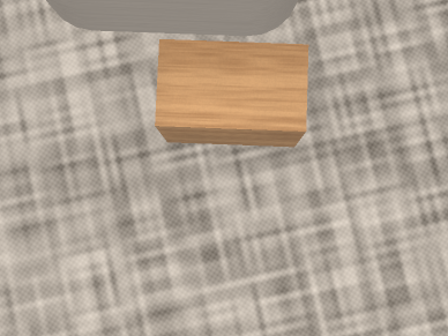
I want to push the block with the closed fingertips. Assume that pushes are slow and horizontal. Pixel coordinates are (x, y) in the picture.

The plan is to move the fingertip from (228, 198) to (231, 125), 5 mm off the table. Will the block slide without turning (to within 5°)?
Yes

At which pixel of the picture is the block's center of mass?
(232, 97)
